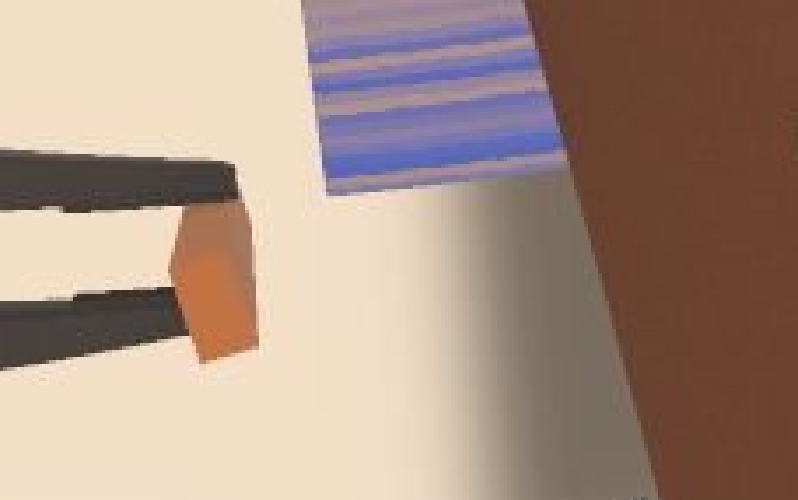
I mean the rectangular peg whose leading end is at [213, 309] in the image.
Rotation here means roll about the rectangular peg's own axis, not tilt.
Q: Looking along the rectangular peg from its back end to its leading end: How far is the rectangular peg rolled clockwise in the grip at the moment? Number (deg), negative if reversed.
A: 13
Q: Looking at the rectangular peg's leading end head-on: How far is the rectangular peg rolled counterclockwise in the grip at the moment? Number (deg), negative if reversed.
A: 13
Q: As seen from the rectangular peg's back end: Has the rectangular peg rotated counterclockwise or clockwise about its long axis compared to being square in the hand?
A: clockwise
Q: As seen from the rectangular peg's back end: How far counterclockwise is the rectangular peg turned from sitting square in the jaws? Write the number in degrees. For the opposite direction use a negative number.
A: -13
